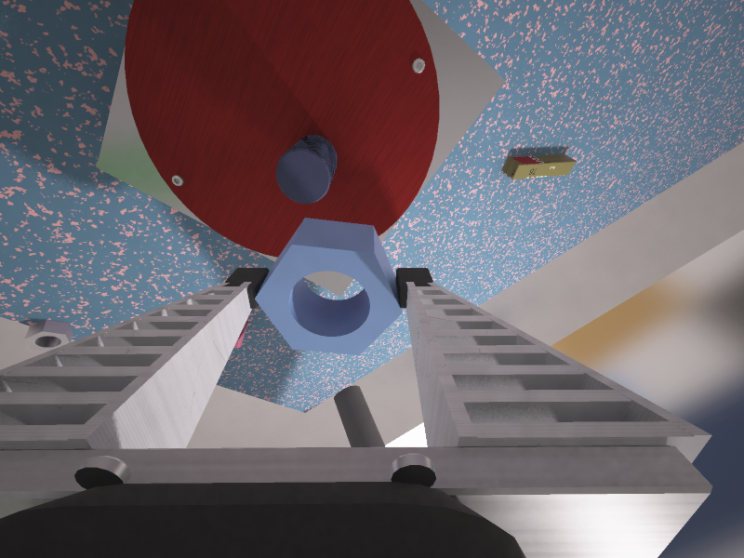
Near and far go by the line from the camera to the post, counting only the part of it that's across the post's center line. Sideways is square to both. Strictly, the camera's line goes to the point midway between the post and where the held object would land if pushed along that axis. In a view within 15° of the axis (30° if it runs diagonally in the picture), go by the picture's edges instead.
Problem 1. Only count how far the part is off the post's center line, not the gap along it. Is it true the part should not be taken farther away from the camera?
Yes
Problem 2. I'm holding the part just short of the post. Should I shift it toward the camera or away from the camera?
I should shift it toward the camera.
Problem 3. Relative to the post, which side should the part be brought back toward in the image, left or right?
Left
